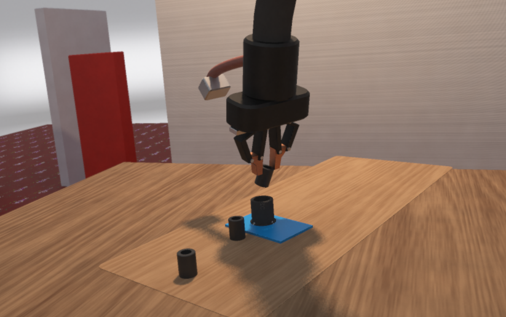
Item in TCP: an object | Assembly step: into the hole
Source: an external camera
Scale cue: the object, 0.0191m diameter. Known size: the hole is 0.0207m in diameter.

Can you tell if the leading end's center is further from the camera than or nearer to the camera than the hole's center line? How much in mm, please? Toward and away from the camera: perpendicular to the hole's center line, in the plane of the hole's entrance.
Unclear from this view: probably between 8.0 mm further and 25.0 mm further. I'd look again from closer, or from another side.
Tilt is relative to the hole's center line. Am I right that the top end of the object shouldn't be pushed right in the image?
Yes
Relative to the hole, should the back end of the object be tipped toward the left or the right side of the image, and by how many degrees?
Toward the left side, 20.8 degrees
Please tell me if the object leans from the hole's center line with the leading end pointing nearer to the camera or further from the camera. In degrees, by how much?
further, 5.5 deg
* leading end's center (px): [261, 184]
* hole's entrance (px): [261, 198]
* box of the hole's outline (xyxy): [253, 196, 269, 201]
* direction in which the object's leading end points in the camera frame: [-0.28, 0.91, 0.29]
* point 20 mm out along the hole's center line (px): [260, 183]
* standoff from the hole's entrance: 14.0 mm
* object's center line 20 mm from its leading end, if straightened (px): [260, 169]
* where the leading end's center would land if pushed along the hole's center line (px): [262, 194]
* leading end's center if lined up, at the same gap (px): [260, 188]
